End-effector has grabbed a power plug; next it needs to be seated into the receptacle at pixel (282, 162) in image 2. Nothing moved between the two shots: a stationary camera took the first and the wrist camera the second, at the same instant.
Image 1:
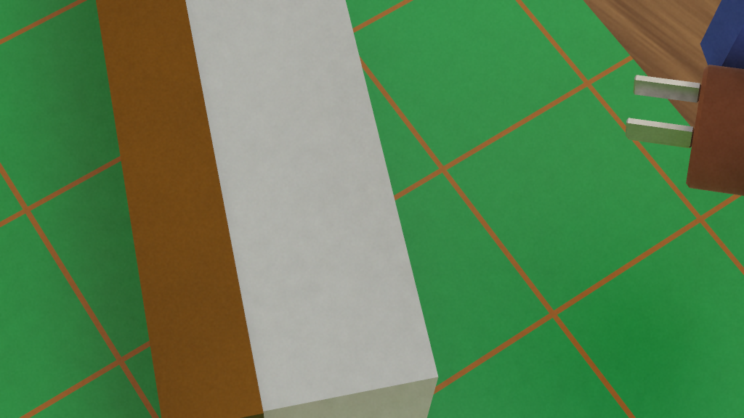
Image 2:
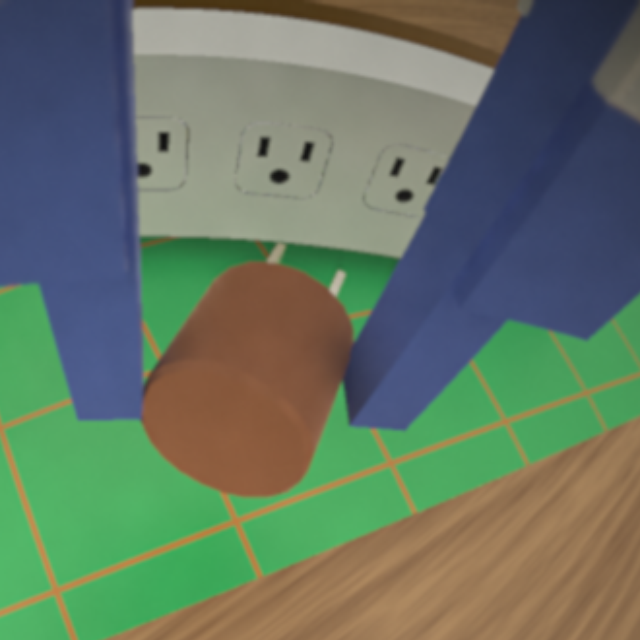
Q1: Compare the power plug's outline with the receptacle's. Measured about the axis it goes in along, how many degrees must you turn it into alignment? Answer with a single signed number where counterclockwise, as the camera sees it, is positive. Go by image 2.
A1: +5.0 degrees
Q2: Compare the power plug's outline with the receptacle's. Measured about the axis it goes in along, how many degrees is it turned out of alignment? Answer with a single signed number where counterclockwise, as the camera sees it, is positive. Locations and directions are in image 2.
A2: -5.0 degrees
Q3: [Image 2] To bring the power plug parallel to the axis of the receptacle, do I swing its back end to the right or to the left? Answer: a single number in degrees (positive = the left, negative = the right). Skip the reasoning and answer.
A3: -20.2
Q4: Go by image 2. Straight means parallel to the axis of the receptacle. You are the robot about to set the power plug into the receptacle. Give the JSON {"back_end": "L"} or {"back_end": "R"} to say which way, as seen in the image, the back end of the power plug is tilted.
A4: {"back_end": "L"}
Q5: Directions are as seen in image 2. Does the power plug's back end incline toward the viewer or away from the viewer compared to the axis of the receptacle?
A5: toward
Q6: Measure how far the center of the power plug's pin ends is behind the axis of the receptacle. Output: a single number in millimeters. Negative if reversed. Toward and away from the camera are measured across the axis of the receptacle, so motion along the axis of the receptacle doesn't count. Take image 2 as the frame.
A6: -16.5
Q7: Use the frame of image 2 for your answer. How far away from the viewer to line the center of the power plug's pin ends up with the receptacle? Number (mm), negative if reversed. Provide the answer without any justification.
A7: 16.5
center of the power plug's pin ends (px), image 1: (629, 117)
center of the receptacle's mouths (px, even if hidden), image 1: (363, 162)
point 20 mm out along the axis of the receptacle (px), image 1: (440, 149)
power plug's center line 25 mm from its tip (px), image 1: (732, 131)
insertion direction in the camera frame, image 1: [-0.98, 0.18, -0.12]
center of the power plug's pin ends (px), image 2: (299, 285)
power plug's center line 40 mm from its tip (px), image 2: (231, 417)
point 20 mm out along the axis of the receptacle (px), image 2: (292, 203)
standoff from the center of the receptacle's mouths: 65.0 mm
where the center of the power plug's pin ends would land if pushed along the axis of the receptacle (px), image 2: (264, 120)
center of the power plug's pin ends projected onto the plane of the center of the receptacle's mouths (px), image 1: (372, 162)
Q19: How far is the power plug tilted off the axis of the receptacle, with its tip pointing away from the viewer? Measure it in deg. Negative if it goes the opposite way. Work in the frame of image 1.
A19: 21.2
